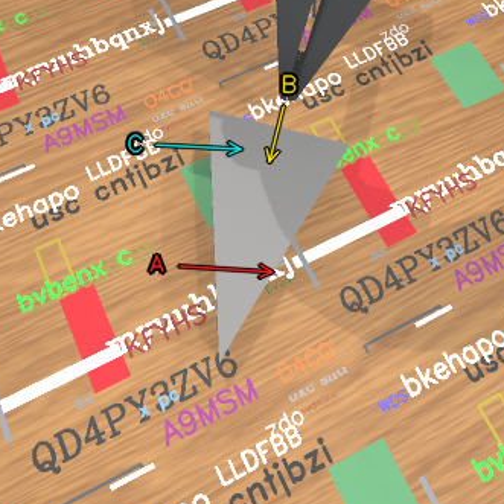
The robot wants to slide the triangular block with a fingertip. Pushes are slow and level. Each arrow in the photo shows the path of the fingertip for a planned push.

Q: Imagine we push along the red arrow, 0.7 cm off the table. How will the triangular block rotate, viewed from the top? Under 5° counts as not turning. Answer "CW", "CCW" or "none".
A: CCW
